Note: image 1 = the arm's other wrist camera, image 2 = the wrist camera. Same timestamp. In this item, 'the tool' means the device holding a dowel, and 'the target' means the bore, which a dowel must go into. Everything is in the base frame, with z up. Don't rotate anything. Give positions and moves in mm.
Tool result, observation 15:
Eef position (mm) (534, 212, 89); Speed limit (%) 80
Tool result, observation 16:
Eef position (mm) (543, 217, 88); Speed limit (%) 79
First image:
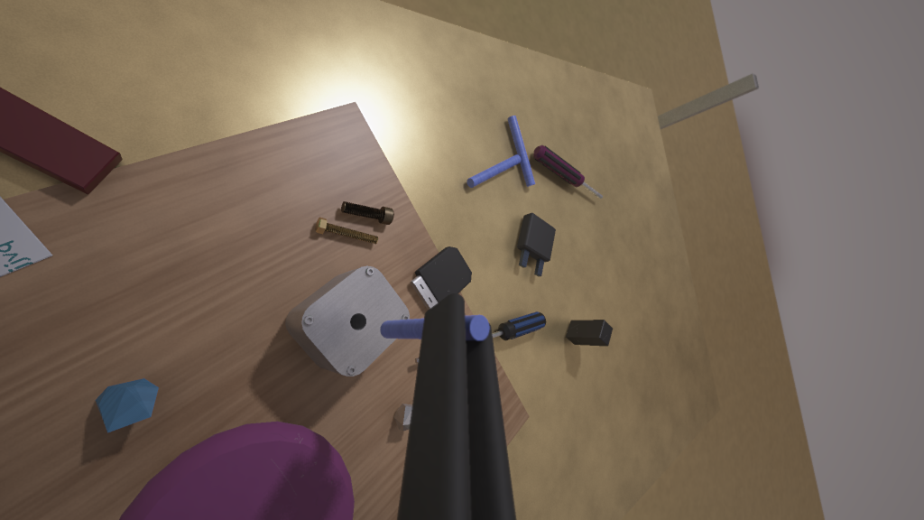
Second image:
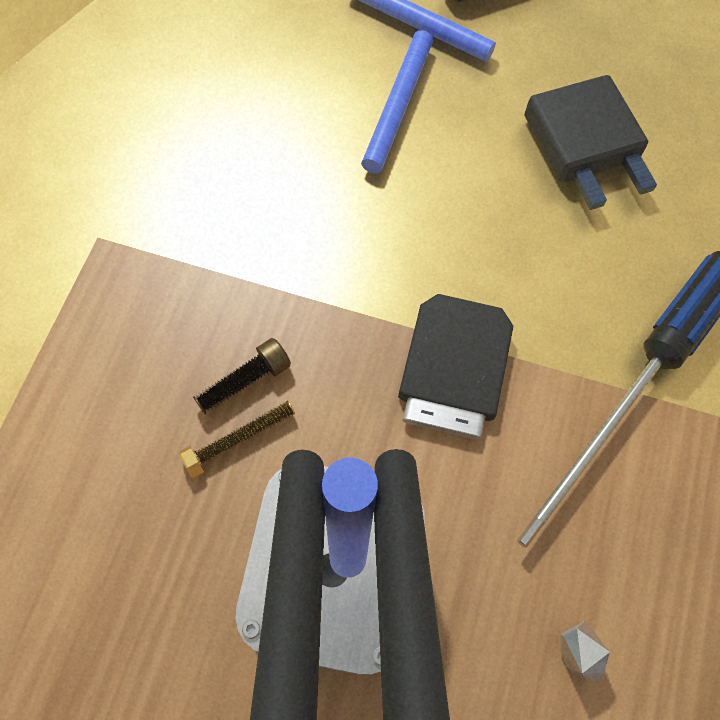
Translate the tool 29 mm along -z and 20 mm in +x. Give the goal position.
(563, 217, 59)
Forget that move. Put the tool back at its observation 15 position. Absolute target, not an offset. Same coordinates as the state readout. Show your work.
Now at (543, 217, 88)
Move by (-9, -5, 1)
x: 543 - 9 = 534
y: 217 - 5 = 212
z: 88 + 1 = 89
=> (534, 212, 89)
